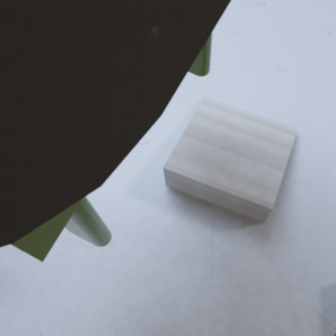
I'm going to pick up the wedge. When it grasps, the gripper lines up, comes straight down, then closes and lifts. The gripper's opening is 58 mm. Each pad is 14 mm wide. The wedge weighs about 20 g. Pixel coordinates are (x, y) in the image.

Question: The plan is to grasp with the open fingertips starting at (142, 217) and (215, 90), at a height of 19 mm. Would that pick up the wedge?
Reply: No
